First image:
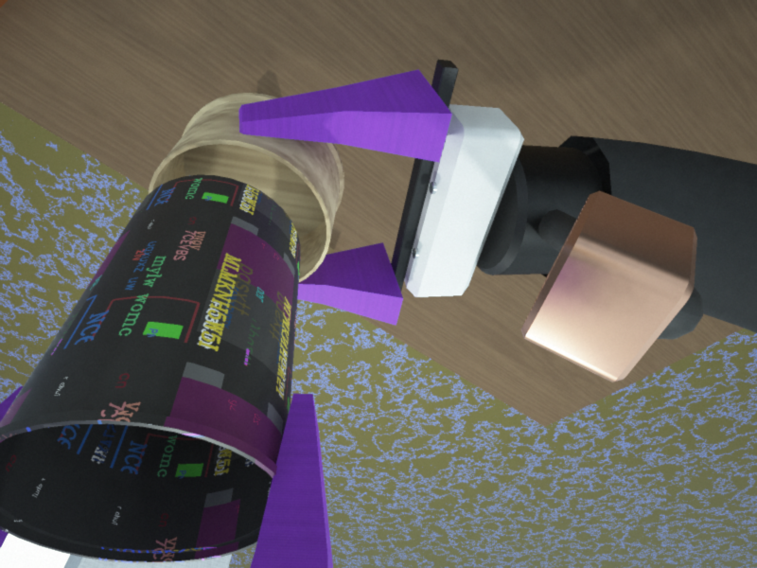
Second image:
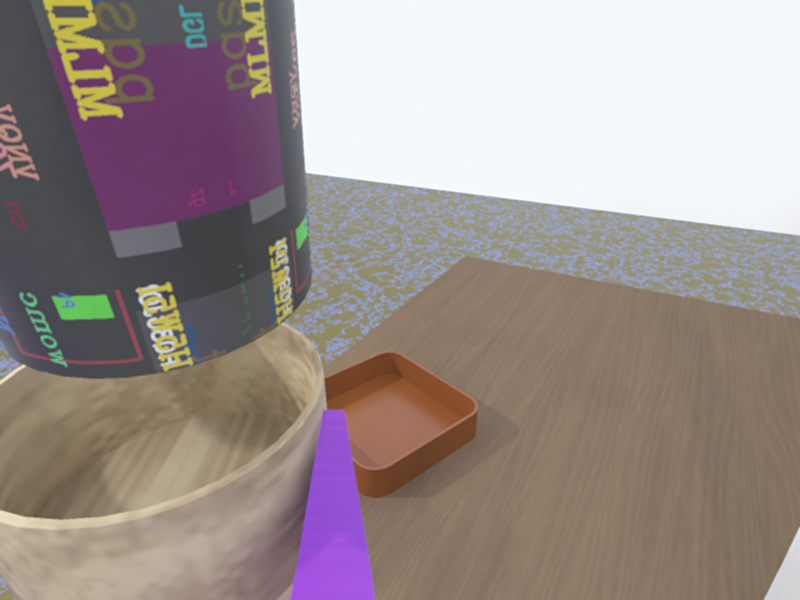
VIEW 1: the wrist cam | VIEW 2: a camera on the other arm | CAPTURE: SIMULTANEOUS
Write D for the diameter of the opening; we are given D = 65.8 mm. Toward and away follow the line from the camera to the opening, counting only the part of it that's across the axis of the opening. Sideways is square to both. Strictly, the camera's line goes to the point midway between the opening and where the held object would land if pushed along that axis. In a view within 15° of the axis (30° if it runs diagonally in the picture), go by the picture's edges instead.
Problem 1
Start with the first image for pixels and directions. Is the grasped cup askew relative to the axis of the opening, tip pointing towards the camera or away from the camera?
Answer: away
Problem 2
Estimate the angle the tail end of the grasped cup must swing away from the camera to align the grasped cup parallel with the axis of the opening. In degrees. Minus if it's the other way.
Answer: 3
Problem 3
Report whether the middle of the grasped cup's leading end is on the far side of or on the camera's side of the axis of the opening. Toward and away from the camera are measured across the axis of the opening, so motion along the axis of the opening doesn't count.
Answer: camera's side
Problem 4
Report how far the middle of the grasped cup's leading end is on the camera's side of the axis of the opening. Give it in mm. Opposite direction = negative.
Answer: 6.3
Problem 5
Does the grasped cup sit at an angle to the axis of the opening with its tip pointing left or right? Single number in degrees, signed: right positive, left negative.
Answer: -5
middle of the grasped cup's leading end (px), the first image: (219, 247)
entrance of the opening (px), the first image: (240, 225)
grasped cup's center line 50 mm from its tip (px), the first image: (183, 362)
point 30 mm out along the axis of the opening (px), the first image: (217, 276)
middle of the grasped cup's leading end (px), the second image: (167, 282)
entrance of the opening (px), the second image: (156, 386)
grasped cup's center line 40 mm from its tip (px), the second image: (102, 45)
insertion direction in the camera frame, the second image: [0.00, 0.89, 0.46]
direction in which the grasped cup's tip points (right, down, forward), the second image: [-0.02, 0.84, 0.55]
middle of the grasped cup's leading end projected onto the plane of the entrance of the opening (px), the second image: (191, 384)
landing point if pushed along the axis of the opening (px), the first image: (237, 209)
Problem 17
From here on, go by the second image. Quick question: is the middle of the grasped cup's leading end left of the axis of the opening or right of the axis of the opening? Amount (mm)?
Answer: right, 6.6 mm
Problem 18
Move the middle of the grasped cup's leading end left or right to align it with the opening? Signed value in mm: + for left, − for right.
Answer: 6.6
